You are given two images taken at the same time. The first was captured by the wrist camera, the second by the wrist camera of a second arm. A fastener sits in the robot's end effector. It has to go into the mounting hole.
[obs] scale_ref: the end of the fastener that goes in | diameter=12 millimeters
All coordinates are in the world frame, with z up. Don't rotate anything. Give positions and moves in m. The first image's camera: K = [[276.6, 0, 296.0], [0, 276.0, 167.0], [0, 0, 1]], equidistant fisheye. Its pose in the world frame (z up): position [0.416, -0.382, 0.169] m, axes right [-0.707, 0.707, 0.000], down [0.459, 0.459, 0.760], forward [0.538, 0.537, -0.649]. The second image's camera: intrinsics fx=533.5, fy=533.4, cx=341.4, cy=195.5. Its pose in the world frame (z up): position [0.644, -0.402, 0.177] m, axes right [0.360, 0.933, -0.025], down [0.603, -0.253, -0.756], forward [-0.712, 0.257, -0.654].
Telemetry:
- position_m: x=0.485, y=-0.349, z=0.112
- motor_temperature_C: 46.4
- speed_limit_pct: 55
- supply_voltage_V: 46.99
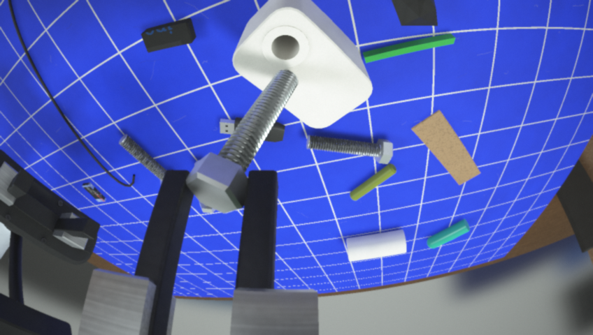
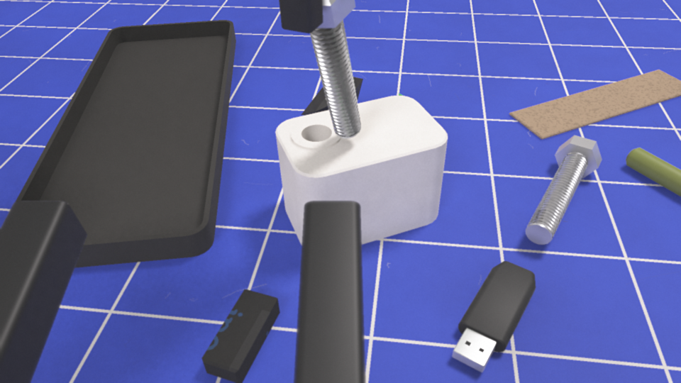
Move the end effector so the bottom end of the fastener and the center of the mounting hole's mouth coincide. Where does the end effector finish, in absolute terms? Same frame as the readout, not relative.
x=0.475, y=-0.360, z=0.106

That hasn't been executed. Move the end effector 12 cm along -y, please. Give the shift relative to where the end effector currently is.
x=0.000, y=-0.120, z=0.000
